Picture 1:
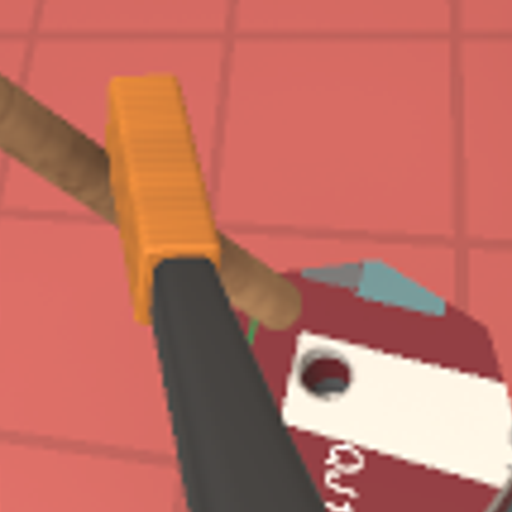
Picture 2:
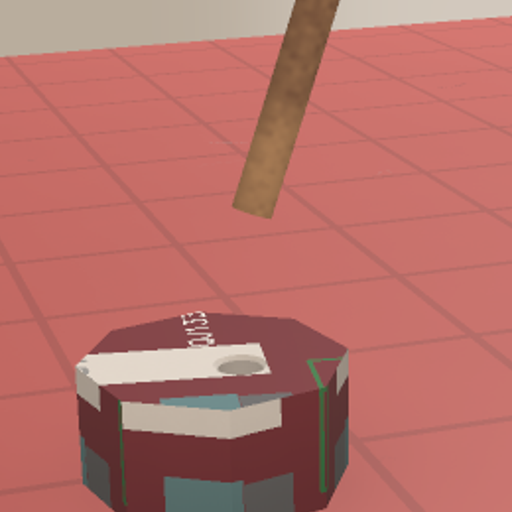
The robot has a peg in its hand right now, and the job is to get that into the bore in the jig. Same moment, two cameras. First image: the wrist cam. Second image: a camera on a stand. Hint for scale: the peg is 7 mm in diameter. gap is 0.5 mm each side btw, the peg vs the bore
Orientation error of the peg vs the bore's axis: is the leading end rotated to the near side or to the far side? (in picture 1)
Near side
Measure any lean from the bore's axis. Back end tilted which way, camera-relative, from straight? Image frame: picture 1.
Away from the camera.
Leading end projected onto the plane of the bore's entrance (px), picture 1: [303, 377]
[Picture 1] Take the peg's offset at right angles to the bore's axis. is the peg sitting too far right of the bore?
no
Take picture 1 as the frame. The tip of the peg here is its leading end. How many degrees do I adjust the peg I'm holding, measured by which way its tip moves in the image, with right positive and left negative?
-21°
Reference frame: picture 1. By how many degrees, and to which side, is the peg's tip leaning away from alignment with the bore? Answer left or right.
21 degrees, right
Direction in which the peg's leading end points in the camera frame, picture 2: [-0.29, 0.94, 0.17]
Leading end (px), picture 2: [251, 212]
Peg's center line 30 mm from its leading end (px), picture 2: [305, 38]
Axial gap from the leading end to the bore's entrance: 26.5 mm
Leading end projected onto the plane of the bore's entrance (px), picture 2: [254, 359]
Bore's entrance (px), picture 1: [324, 369]
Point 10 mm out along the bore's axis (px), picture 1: [316, 343]
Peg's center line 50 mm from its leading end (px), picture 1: [65, 157]
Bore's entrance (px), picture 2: [240, 364]
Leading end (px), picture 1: [279, 305]
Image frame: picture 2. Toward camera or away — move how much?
2.4 mm toward the camera.
